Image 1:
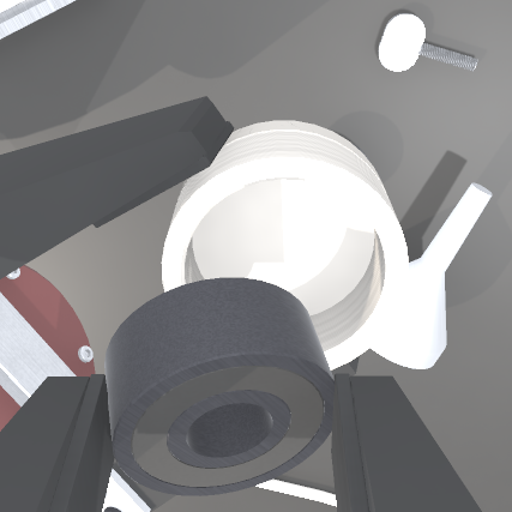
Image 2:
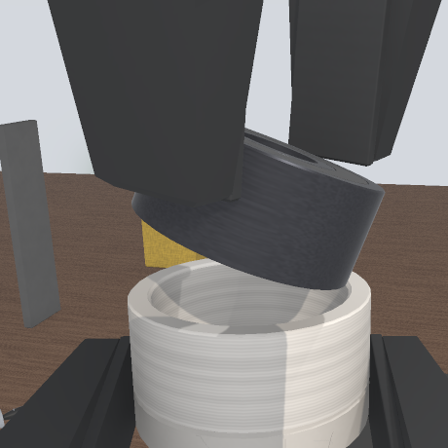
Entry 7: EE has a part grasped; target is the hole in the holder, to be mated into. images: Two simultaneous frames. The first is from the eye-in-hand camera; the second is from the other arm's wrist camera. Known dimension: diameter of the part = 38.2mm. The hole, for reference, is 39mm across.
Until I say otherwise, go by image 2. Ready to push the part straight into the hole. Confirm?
Not yet. Swing the part's tail end 22° left, pivoting on its leading end. Move the part 0.0013 m right and 0.0160 m away from the camera. Then guide it straight in.
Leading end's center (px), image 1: [211, 354]
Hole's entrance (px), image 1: [284, 275]
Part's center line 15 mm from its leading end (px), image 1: [228, 423]
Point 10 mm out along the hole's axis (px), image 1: [286, 300]
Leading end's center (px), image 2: [242, 238]
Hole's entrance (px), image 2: [250, 286]
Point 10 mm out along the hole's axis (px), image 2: [249, 238]
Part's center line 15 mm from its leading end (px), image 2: [274, 155]
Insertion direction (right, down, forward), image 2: [0.01, 0.98, 0.21]
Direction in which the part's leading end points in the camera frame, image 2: [-0.36, 0.92, 0.16]
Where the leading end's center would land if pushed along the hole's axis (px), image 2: [244, 317]
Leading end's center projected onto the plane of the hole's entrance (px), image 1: [216, 315]
